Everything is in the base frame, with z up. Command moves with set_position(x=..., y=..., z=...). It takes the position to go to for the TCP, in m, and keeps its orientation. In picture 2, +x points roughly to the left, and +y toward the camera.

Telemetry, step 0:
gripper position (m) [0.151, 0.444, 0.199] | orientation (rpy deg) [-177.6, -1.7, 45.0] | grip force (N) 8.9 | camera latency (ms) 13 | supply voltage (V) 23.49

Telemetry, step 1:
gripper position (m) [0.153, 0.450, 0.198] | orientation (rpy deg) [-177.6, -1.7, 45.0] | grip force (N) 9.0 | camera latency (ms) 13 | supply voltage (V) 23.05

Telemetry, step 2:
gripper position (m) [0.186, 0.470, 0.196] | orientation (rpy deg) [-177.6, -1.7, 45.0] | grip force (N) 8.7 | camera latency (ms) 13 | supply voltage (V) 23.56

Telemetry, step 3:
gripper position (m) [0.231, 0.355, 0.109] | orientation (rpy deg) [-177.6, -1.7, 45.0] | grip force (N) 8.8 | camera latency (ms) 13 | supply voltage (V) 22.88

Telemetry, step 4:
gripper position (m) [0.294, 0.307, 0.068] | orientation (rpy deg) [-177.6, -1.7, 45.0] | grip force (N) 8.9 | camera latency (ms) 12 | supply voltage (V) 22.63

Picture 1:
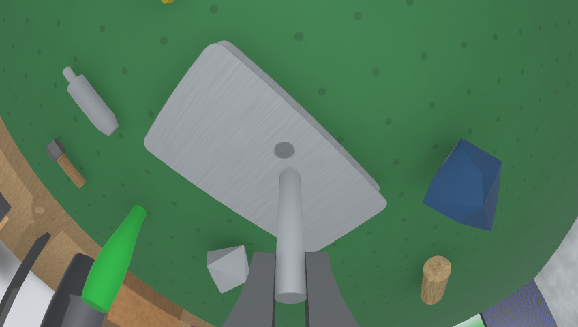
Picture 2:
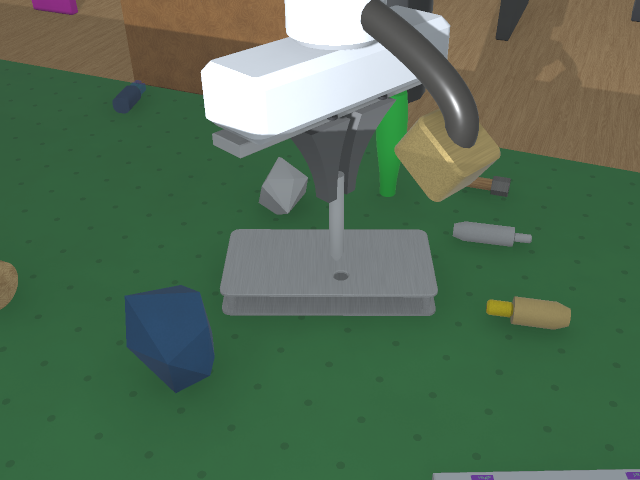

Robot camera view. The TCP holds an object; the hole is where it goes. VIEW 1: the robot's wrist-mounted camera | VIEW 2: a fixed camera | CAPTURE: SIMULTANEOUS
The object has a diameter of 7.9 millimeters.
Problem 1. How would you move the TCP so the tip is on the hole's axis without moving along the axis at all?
set_position(x=0.291, y=0.307, z=0.068)

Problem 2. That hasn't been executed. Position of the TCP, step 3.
[0.231, 0.355, 0.109]
